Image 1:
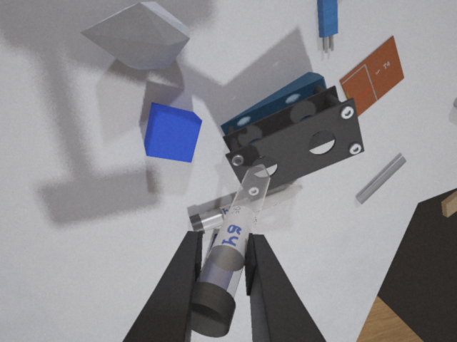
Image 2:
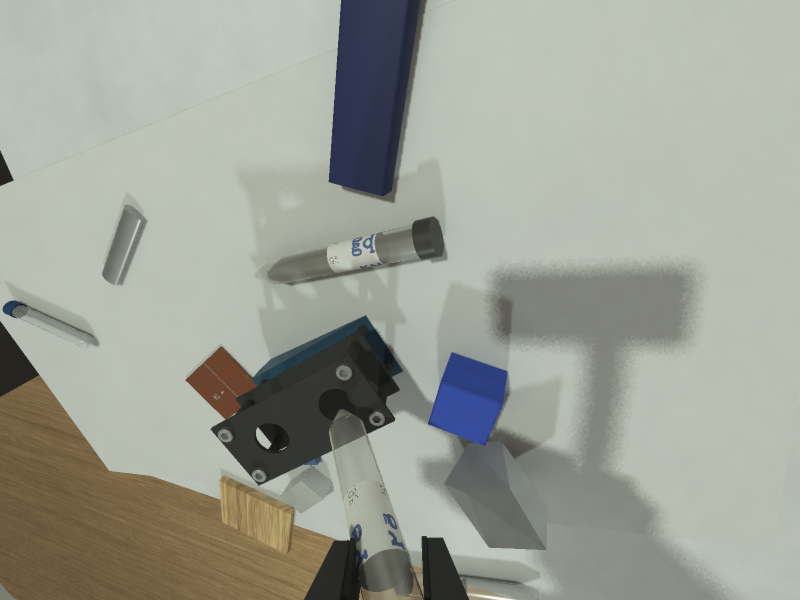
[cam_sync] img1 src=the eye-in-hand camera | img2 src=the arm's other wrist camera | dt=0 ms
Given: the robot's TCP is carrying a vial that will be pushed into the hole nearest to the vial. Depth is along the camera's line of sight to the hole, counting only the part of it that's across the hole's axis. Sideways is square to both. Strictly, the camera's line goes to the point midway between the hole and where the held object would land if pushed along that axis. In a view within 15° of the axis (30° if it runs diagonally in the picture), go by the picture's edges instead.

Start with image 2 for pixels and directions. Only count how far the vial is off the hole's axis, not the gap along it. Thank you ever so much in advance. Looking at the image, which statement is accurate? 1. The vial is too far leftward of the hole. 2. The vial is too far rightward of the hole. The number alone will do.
2
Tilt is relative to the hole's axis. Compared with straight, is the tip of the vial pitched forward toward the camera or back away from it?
The tip is pitched back away from the camera.
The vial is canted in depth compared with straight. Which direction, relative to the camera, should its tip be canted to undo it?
Toward the camera
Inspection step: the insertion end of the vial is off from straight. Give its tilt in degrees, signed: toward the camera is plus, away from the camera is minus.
-9°
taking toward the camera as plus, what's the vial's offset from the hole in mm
-1 mm
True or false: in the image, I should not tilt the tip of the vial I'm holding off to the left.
True
